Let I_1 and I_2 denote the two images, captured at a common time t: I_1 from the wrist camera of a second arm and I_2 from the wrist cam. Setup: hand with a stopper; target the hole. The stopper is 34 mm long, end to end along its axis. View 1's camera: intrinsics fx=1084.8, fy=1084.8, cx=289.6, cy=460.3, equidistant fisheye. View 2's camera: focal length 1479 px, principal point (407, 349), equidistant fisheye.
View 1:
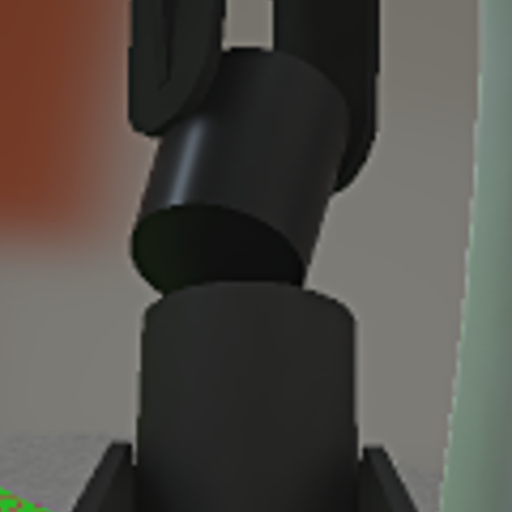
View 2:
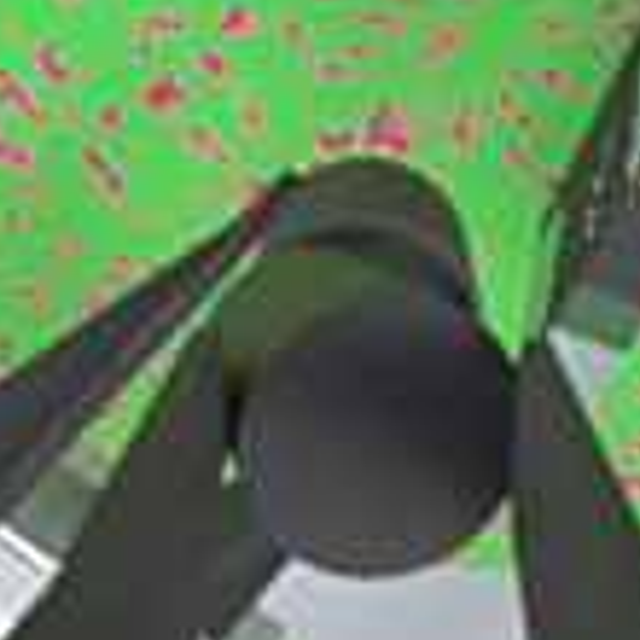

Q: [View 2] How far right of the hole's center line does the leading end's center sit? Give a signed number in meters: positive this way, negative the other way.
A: -0.0064
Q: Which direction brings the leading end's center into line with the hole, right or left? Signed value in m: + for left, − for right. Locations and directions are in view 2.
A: -0.0064
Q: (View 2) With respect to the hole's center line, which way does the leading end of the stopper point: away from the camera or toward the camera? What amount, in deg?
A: Away, 5°
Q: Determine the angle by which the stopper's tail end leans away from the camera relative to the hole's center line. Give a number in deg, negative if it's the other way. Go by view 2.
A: -5
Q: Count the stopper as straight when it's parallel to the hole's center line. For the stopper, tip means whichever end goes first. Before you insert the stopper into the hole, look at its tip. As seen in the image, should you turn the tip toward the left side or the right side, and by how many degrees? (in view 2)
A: The right side, 16 degrees
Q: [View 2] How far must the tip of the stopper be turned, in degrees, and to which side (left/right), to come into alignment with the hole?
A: 16 degrees, right
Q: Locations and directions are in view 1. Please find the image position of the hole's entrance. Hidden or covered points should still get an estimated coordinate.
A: (248, 325)
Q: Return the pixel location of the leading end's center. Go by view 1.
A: (216, 264)
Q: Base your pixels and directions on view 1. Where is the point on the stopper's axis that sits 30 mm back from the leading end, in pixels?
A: (256, 132)
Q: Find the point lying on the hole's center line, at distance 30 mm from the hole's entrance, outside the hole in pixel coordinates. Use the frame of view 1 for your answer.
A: (252, 160)
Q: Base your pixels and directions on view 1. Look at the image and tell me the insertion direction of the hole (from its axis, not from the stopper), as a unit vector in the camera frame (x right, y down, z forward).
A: [0.00, 0.96, -0.27]
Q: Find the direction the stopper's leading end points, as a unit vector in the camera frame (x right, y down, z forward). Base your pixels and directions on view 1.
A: [-0.18, 0.86, -0.48]
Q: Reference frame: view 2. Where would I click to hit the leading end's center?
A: (308, 356)
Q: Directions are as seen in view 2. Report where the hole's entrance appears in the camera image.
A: (360, 338)
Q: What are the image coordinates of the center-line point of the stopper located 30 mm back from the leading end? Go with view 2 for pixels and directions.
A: (376, 428)
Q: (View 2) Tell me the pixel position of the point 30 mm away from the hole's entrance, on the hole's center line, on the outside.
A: (356, 420)
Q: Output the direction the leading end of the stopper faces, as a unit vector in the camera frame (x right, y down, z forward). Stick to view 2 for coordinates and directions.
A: [-0.30, -0.25, 0.92]
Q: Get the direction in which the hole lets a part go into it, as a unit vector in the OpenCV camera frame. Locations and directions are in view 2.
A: [-0.01, -0.31, 0.95]
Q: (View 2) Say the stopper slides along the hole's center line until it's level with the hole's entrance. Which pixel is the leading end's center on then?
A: (311, 335)
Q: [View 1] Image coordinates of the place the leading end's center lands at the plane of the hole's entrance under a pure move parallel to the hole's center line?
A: (214, 315)
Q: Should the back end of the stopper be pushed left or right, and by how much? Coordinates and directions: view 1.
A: Left, 11°
